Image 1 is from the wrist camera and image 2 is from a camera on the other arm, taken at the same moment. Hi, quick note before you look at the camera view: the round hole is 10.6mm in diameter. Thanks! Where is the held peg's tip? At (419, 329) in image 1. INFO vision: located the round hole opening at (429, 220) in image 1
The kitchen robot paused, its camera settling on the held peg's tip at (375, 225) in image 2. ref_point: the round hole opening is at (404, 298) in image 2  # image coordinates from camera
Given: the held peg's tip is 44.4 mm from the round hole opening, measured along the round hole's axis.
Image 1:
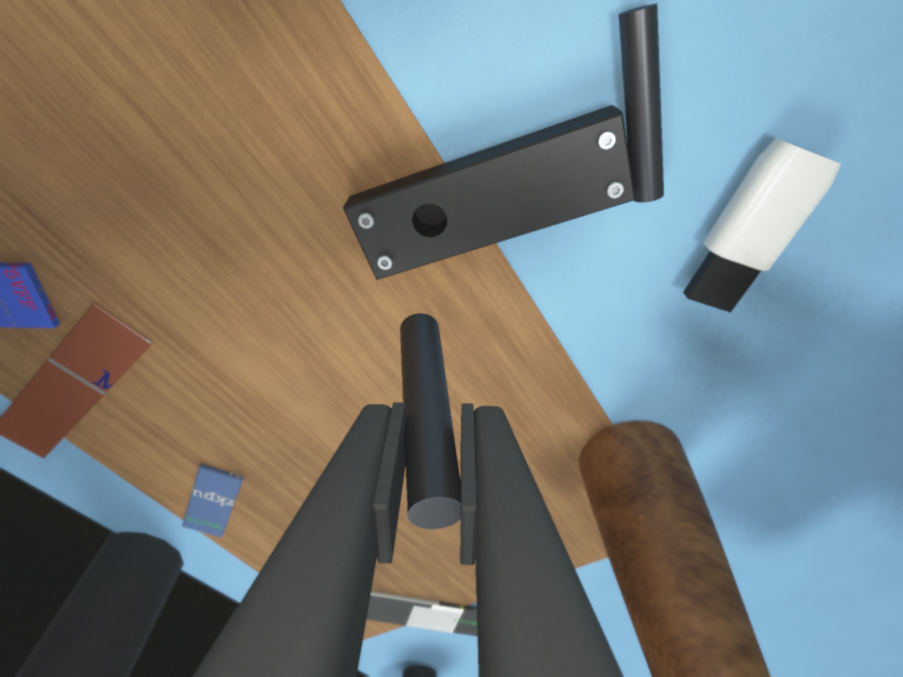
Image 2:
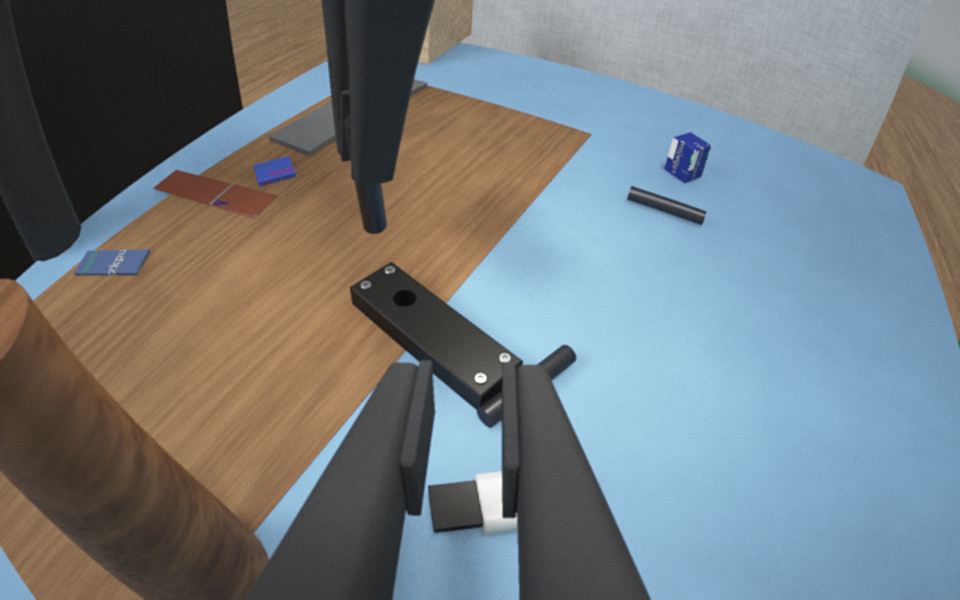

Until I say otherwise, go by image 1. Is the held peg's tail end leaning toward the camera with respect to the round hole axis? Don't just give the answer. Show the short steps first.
If it were straight, the held peg would be seen about 33° from end-on
It's seen about 38° from end-on
Its tail end leans 38 - 33 = 5° away from the camera, so its tip points toward the camera
=> no
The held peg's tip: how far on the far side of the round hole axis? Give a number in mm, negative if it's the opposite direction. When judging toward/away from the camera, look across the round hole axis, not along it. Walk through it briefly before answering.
Image 1: tip at (419, 329), round hole at (429, 220)
Image 2: tip at (375, 225), round hole at (404, 298)
Let g be the gap along the axis, d the offset away from image 1's camera, and s the offset to the right in image 1
s ≈ 1.2 mm
In image 1 it looks 25.4 mm out along the axis: 0.35 g + 0.94 d - 0.01 s = 25.4
In image 2 it looks 28.6 mm out along the axis: 0.7 g - 0.14 d - 0.7 s = 28.6
Solving: g = 44.2 mm, d = 10.6 mm
=> 10.6
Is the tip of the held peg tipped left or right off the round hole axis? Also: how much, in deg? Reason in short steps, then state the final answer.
Tip at (419, 329)
30 mm back along its center line: (428, 423)
If it were straight, that would be at (408, 413)
The difference has a component of 20.9 px right
At about 5.22 px/mm, that's 20.9 / 5.22 = 4.0 mm
Its tail end leans asin(4.0 / 30) = 8° that way, so its tip points left
=> left, 8°
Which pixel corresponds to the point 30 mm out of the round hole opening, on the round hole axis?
(423, 263)
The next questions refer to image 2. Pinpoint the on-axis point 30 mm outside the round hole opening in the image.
(401, 246)
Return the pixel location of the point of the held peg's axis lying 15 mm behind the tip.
(370, 197)
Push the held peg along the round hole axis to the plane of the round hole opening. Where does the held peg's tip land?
(382, 304)
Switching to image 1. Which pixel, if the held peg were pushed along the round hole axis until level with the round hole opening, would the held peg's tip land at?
(429, 252)
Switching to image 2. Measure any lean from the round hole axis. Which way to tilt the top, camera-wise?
Away from the camera.
